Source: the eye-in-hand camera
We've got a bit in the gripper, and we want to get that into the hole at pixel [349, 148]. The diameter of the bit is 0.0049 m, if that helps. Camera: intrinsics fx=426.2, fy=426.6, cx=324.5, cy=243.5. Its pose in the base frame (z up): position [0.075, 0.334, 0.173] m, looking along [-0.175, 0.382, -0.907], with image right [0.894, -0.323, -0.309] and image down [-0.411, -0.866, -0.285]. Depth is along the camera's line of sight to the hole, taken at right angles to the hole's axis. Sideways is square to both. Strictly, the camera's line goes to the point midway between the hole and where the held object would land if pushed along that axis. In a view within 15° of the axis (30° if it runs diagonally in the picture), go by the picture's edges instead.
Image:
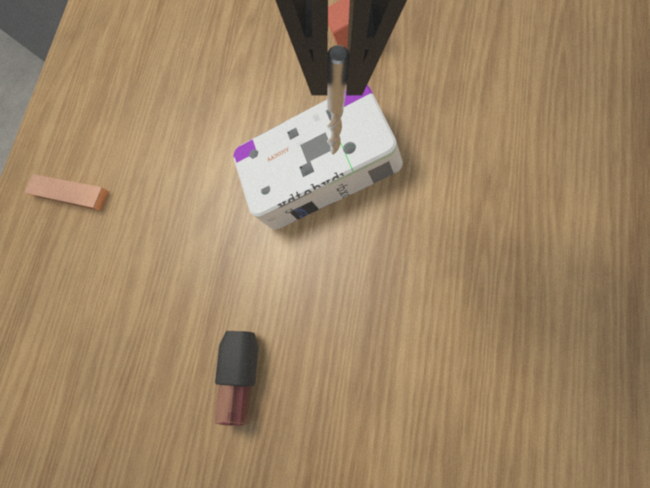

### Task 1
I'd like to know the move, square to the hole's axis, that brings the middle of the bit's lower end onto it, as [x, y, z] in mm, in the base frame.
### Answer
[4.4, 12.4, 0.0]
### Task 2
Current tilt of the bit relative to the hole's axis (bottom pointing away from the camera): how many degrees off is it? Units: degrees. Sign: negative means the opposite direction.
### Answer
15
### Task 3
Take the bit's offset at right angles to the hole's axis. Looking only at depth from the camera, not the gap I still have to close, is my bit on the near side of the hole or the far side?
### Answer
It's on the near side.
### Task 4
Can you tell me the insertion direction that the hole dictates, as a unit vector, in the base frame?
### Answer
[0.00, 0.00, -1.00]
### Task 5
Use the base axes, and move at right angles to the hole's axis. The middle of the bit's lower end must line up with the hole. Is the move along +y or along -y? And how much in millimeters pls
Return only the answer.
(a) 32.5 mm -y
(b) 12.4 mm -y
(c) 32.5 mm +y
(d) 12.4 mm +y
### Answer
d
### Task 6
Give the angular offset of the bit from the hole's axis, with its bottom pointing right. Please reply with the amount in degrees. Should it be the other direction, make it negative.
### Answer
-13
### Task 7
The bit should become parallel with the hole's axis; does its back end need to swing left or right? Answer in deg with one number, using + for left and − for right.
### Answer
13
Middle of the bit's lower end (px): (333, 148)
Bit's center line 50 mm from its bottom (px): (337, 68)
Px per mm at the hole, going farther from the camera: 2.0
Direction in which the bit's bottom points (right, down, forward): [0.00, 0.17, 0.99]
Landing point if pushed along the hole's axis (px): (350, 176)
